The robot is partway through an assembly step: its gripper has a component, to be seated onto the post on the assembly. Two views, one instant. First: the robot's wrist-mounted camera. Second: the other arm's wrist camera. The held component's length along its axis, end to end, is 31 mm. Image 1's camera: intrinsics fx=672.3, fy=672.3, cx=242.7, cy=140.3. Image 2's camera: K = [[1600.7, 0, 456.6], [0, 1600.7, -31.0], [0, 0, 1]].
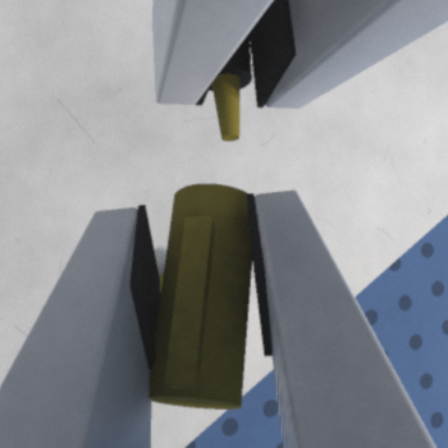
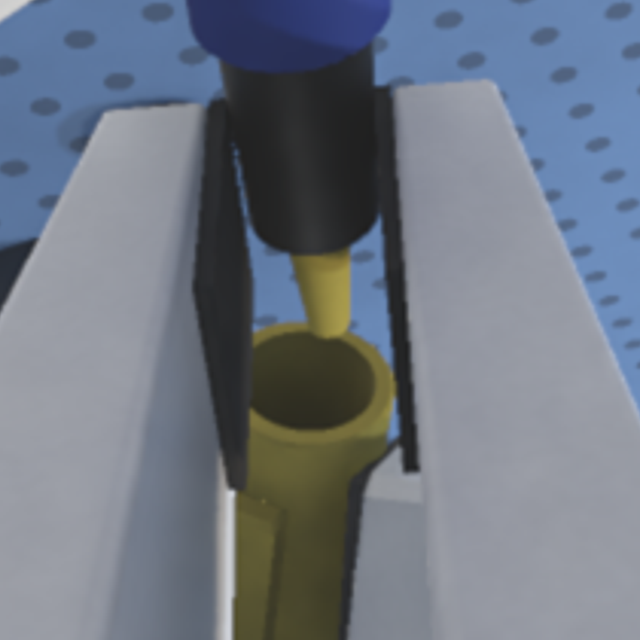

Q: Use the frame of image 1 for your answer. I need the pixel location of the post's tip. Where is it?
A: (230,138)

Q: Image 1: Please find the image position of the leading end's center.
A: (215,199)

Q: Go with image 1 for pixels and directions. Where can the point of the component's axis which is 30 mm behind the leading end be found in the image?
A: (194,398)

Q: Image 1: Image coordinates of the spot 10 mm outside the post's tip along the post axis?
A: (235,197)

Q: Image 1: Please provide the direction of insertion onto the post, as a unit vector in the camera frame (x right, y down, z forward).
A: [-0.08, -0.92, 0.37]

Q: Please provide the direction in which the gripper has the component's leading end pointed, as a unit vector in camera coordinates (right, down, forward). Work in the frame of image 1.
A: [0.08, -0.89, 0.45]

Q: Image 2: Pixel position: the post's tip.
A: (328,322)

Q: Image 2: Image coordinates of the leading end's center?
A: (307,379)

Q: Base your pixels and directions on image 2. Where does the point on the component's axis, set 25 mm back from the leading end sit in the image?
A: (281,601)

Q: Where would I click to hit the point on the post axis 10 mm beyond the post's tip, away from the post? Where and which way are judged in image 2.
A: (340,419)

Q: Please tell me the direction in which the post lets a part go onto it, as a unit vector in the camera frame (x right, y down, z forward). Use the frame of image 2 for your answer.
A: [-0.04, -0.84, -0.55]

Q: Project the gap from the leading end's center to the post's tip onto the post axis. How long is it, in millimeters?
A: 9.2 mm

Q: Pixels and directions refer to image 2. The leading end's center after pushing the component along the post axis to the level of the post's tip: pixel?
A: (295,289)

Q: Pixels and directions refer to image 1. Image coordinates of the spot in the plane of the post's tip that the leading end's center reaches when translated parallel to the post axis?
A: (211,145)

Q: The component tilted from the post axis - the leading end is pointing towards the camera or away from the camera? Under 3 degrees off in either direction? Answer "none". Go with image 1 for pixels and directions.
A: Away

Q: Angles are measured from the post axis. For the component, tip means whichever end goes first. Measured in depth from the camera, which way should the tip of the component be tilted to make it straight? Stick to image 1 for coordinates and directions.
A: Toward the camera

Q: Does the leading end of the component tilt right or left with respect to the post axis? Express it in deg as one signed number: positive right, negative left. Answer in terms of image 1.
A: +9

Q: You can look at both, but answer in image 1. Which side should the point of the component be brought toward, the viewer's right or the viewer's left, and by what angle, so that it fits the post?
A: The viewer's left, 9°

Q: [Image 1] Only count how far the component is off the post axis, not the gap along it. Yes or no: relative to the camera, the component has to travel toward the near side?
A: Yes

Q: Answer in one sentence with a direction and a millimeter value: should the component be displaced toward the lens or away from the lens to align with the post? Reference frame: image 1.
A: It should be displaced 2.8 mm toward the lens.

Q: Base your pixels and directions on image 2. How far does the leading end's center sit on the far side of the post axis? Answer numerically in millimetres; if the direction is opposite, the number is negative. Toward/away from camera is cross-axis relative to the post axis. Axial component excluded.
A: +3.6

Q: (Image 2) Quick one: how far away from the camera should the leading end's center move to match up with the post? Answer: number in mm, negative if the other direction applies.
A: -3.6

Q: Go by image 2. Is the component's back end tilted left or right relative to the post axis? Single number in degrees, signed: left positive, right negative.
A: +10

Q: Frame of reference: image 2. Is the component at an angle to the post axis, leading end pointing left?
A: No
